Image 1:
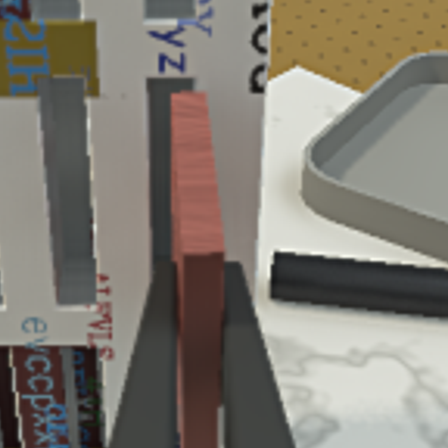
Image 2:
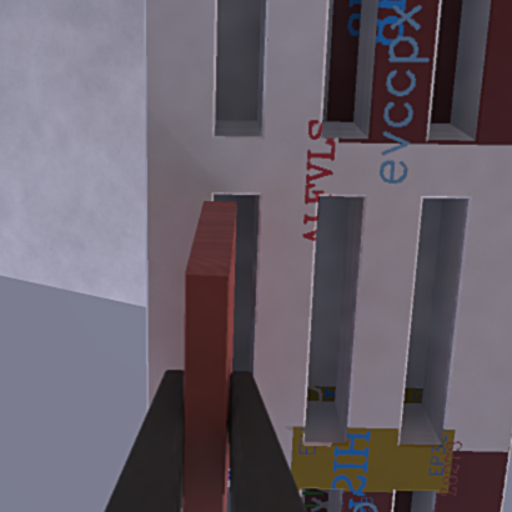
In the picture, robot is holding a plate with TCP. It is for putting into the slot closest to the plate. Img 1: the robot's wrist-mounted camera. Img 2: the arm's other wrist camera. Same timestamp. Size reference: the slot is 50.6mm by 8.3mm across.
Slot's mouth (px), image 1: [171, 202]
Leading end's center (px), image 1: [187, 206]
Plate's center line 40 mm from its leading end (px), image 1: [200, 358]
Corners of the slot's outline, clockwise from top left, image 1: [146, 79], [195, 79], [193, 307], [151, 307]
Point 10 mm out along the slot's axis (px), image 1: [171, 233]
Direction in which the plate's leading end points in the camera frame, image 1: [-0.04, -0.62, 0.78]
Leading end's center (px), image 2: [217, 326]
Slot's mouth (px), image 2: [233, 324]
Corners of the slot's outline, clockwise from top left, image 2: [213, 194], [259, 195], [251, 442], [209, 441]
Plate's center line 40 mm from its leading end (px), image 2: [205, 426]
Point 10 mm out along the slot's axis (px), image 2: [234, 346]
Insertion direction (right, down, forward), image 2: [0.02, -0.30, 0.95]
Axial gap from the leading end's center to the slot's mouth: 1.2 mm
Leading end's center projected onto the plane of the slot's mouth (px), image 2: [217, 323]
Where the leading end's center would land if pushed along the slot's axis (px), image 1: [187, 202]
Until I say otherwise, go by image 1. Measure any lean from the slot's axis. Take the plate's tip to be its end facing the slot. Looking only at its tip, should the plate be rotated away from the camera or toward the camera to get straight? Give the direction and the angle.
Away from the camera, 2°
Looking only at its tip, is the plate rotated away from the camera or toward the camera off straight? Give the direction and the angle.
Toward the camera, 2°
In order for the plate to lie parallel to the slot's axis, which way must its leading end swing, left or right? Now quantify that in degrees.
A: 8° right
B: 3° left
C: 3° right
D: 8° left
C
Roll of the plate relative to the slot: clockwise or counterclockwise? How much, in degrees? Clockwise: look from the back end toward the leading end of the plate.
0°
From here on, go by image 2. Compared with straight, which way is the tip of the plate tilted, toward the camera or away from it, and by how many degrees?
Away from the camera, 2°
